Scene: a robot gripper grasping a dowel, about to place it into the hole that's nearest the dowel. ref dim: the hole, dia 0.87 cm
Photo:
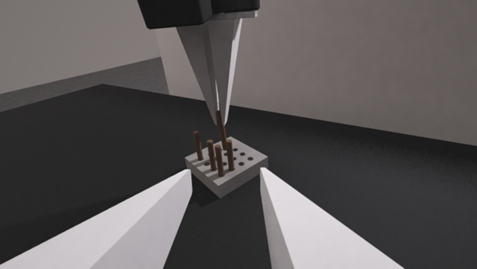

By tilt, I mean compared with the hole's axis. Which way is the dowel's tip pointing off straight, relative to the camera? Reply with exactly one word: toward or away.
away
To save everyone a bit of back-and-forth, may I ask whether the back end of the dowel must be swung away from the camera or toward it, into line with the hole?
Away
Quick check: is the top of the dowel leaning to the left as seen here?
Yes.
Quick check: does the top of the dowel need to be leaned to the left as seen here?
No.
